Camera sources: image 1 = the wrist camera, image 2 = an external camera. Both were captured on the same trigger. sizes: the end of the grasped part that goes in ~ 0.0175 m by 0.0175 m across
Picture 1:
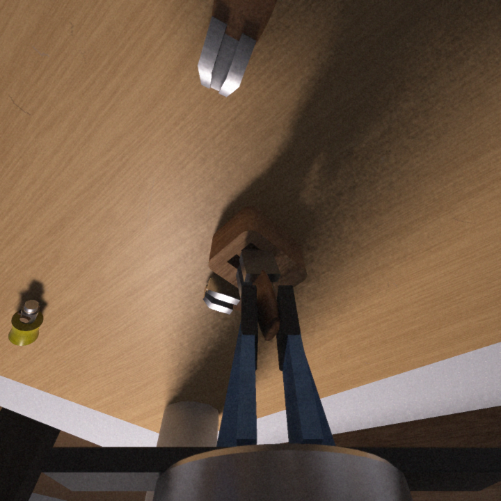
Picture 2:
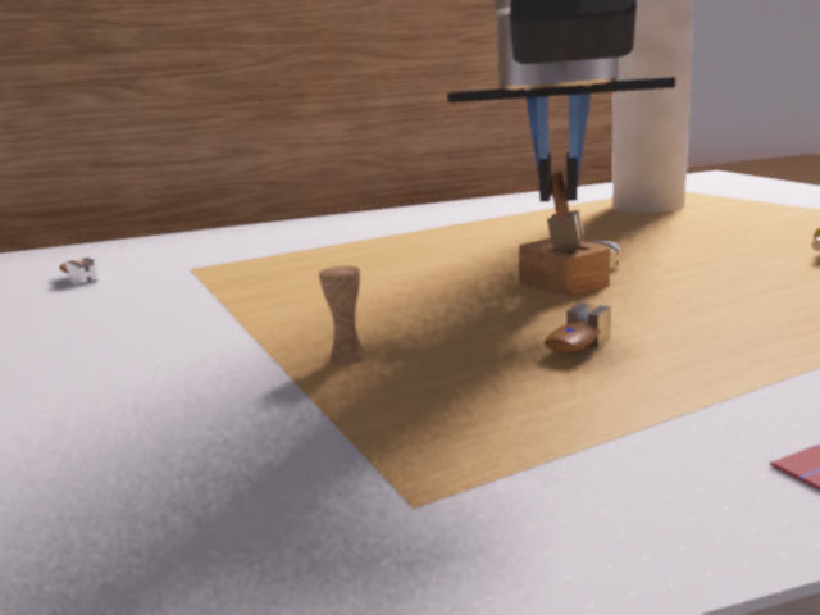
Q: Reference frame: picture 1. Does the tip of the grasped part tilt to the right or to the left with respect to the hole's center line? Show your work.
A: Tip at (251, 257)
30 mm back along its center line: (263, 297)
If it were straight, that would be at (252, 297)
The difference has a component of 10.9 px to the right
At about 2.07 px/mm, that's 10.9 / 2.07 = 5.3 mm
Its back end leans asin(5.3 / 30) = 10° that way, so its tip points to the left
=> Left
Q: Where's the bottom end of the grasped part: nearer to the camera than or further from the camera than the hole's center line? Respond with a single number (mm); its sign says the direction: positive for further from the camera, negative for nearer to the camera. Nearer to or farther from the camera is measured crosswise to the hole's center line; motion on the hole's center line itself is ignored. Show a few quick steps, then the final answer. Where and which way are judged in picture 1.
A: Picture 1: tip at (251, 257), hole at (251, 261)
Picture 2: tip at (569, 248), hole at (570, 249)
Let g be the gap along the axis, d the offset away from picture 1's camera, and s the offset to the right in picture 1
s ≈ 0.4 mm
In picture 1 it looks -2.5 mm out along the axis: 0.66 g + 0.75 d = -2.5
In picture 2 it looks 0.2 mm out along the axis: 0.97 g + 0.23 d = 0.2
Solving: g = 1.3 mm, d = -4.4 mm
=> -4.4
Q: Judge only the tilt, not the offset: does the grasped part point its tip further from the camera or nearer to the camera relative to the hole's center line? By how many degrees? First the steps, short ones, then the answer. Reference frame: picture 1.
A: If it were straight, the grasped part would be seen about 41° from end-on
It's seen about 43° from end-on
Its back end leans 43 - 41 = 2° further from the camera, so its tip points nearer to the camera
=> Nearer, 2 degrees
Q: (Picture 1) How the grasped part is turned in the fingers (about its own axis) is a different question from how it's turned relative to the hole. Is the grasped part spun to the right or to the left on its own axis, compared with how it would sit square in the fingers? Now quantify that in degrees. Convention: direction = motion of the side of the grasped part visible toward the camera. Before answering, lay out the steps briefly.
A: Across its tip, its midline runs from (242, 256) to (261, 257)
Square in the fingers, that would run from (242, 258) to (261, 256)
So it's rolled about 11° to the right
=> Right, 11 degrees
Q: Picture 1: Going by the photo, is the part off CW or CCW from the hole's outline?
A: It's off 34° CCW.
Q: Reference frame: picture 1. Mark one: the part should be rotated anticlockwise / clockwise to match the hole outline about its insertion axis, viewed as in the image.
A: clockwise
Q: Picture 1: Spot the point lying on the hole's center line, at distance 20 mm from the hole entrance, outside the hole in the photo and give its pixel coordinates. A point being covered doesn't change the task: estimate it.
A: (251, 287)
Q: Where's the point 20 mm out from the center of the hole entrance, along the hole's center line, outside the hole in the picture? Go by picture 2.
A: (570, 218)
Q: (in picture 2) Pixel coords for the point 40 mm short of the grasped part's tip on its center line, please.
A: (558, 187)
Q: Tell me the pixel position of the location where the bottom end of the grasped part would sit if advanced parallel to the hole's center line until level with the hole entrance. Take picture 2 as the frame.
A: (569, 250)
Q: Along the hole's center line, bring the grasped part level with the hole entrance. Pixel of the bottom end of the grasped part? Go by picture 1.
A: (251, 255)
